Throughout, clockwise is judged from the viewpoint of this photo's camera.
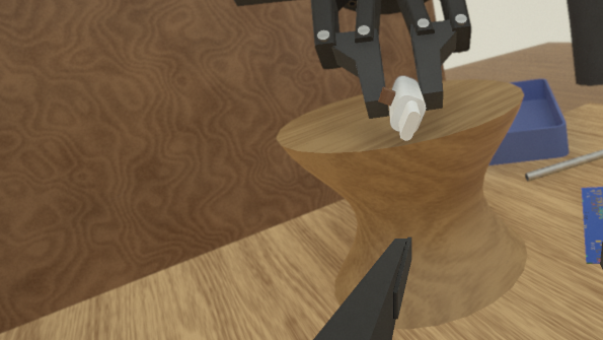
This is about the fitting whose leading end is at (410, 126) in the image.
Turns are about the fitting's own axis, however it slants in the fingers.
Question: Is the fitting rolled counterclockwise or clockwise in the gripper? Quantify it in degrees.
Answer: Clockwise, 29°
